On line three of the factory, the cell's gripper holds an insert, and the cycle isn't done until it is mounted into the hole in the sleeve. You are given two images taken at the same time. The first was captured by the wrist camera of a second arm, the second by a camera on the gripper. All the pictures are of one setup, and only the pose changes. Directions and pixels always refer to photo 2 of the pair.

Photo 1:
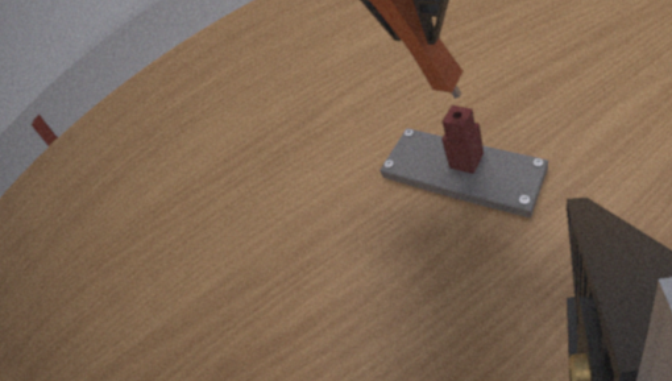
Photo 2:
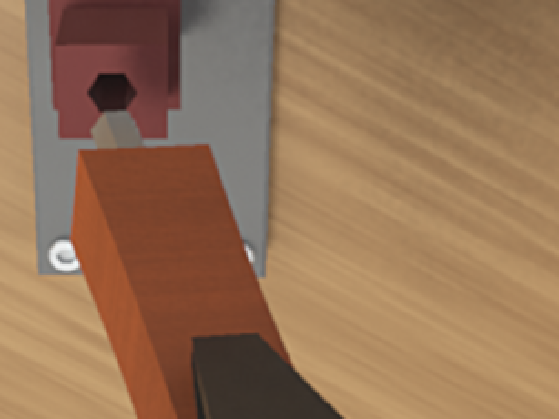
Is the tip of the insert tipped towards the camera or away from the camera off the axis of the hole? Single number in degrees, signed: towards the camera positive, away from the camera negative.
9
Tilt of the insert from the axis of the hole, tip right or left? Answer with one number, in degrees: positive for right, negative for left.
-15
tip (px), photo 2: (113, 128)
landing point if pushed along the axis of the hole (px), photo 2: (118, 71)
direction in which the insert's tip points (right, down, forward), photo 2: [-0.15, -0.52, 0.84]

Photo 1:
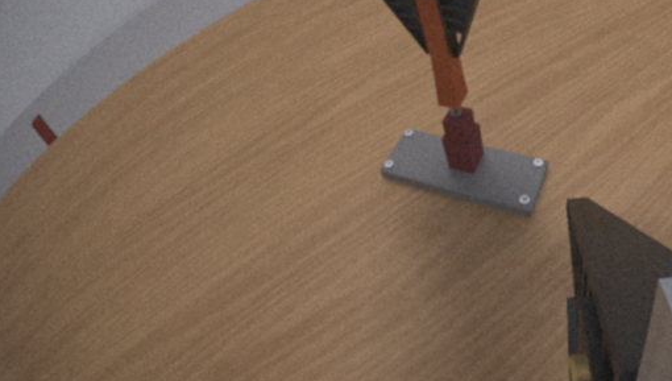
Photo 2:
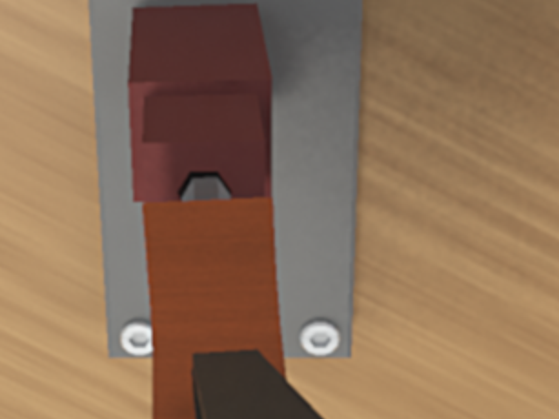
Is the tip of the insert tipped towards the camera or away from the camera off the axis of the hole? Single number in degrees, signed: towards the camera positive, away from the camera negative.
0
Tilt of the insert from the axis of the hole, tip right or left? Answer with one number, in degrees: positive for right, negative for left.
0
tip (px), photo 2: (206, 195)
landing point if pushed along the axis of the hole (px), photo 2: (206, 194)
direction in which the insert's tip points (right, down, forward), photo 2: [0.10, -0.38, 0.92]

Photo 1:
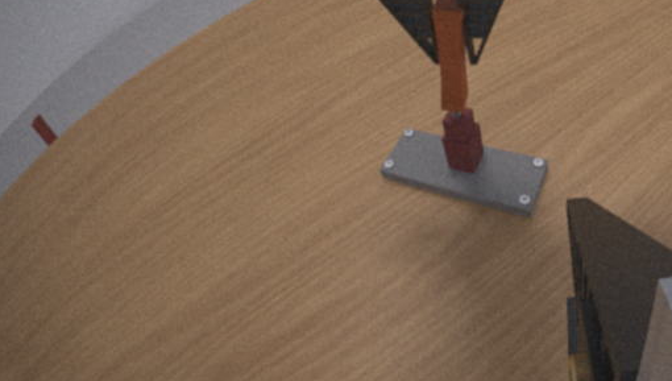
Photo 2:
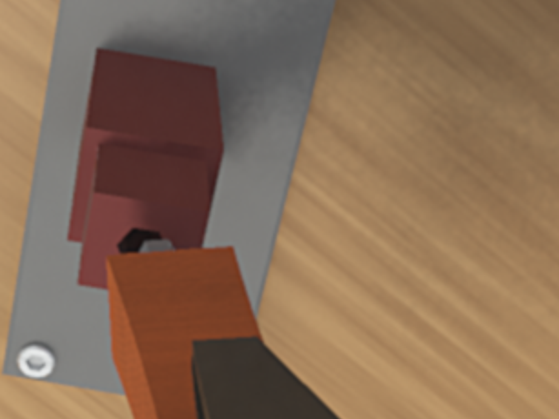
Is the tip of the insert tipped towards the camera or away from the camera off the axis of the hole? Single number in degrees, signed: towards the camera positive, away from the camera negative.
-9
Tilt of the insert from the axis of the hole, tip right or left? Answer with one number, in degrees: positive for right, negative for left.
-7
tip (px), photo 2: (157, 258)
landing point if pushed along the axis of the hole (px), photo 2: (157, 250)
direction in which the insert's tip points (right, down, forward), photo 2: [-0.03, -0.24, 0.97]

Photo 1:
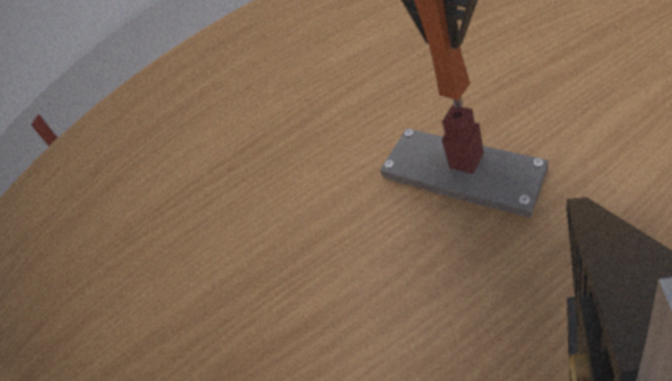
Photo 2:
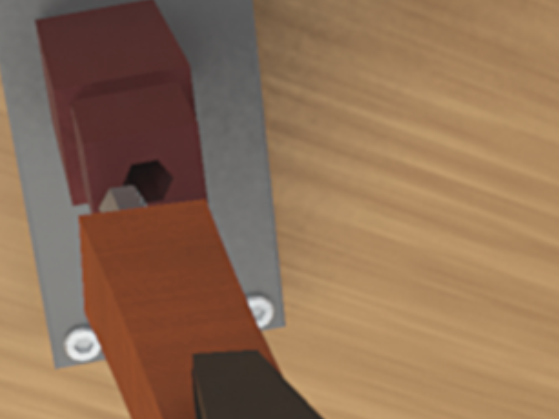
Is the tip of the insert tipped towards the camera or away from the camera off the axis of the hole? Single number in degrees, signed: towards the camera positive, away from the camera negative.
1
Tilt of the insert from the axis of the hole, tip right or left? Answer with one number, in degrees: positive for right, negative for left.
-3
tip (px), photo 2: (121, 204)
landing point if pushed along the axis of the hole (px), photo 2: (116, 188)
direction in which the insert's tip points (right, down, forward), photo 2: [-0.13, -0.36, 0.92]
